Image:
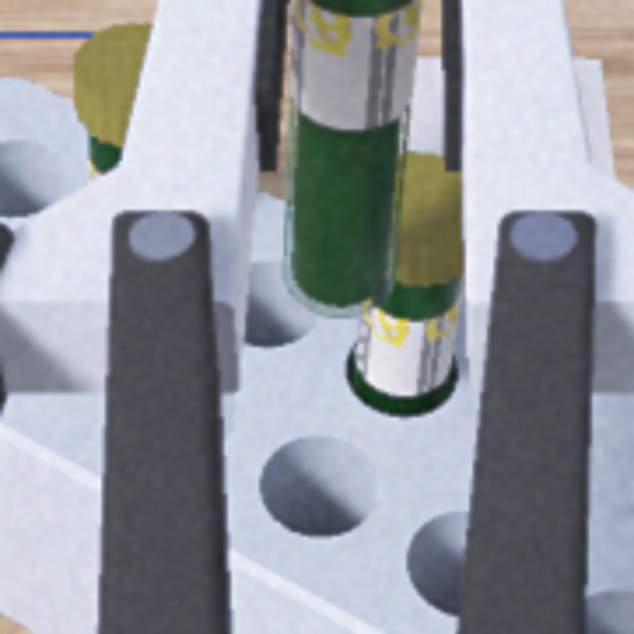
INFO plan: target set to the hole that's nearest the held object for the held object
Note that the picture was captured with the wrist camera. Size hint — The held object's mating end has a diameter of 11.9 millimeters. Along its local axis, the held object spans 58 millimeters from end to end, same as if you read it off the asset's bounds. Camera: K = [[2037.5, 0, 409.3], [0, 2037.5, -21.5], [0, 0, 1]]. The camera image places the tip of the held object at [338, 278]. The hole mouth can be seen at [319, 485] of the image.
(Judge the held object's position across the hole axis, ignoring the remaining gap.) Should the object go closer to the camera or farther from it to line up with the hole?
Farther
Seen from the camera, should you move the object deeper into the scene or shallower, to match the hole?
Deeper
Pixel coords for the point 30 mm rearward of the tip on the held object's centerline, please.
[352, 73]
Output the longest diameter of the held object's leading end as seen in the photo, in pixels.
102 px
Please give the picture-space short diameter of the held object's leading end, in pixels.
78 px
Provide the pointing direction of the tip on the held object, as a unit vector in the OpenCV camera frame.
[-0.07, 0.75, 0.66]
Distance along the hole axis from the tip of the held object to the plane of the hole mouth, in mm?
41.4 mm
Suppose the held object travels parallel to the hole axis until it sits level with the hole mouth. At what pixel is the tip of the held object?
[320, 506]
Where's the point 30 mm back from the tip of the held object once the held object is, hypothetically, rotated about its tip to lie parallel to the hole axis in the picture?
[355, 73]
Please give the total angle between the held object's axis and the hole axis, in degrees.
0.6°
